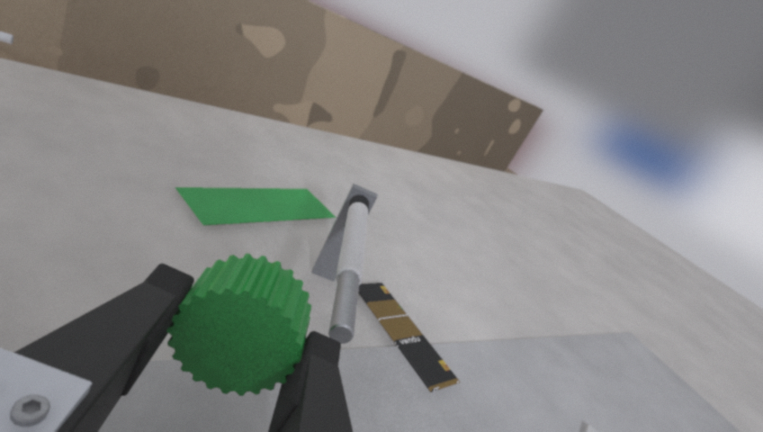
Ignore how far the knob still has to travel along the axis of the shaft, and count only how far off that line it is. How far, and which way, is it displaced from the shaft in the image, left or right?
28 mm left
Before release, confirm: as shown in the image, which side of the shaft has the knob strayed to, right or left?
Left
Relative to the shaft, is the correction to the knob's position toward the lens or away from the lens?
Away from the lens
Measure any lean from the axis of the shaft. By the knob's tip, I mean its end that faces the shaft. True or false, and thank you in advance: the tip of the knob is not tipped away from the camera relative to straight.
False
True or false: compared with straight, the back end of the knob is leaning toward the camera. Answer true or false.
true
